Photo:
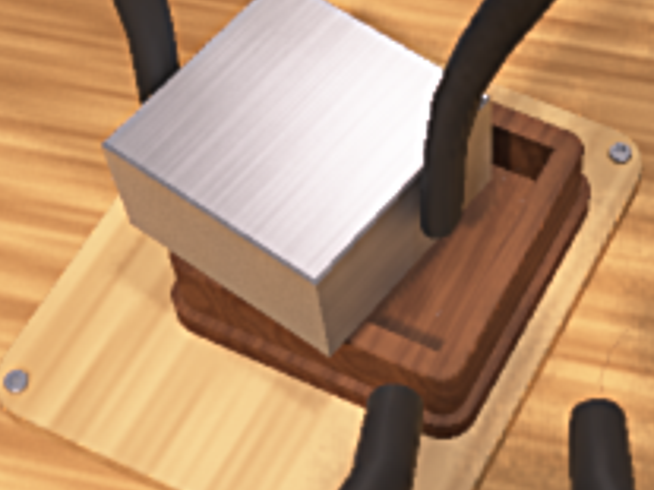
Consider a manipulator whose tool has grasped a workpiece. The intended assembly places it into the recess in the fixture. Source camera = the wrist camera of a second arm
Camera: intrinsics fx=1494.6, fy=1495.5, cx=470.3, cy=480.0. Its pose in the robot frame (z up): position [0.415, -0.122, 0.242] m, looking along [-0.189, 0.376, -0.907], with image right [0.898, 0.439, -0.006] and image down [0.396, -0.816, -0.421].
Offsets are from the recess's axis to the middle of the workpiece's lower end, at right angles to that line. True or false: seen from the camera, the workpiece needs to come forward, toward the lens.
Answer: False
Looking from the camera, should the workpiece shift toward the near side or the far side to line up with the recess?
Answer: Far side
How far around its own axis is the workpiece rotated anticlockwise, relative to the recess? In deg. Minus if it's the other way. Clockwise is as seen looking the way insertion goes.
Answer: -11.0
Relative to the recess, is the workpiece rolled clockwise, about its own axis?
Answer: yes
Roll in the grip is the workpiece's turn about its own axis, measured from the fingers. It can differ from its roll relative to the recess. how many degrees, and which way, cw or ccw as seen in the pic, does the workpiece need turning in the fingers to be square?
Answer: 11.0° ccw
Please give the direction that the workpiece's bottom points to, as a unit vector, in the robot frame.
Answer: [0.01, 0.00, -1.00]
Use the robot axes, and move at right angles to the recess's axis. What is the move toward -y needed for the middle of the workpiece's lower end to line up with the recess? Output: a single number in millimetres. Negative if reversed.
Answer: -11
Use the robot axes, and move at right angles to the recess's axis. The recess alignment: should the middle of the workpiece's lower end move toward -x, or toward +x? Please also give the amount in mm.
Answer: +x, 6 mm
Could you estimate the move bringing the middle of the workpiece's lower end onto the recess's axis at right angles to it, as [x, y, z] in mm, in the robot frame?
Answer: [6.4, 11.2, 0.0]
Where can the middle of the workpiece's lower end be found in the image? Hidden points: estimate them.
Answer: [312, 203]
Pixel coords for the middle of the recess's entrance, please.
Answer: [379, 198]
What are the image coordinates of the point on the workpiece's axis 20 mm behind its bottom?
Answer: [298, 127]
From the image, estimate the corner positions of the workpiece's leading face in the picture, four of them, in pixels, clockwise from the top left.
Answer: [136, 225], [296, 66], [486, 181], [329, 354]
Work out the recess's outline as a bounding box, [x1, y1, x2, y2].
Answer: [198, 59, 555, 352]
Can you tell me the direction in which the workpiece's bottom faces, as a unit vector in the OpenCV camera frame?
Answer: [0.01, 0.43, 0.90]
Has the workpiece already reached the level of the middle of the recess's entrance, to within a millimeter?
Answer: no
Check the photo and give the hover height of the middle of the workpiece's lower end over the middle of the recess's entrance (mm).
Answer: 9 mm
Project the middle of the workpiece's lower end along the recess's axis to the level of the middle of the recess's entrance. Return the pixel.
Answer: [317, 233]
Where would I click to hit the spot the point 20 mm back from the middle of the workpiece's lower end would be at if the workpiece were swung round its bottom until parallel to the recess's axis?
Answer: [299, 128]
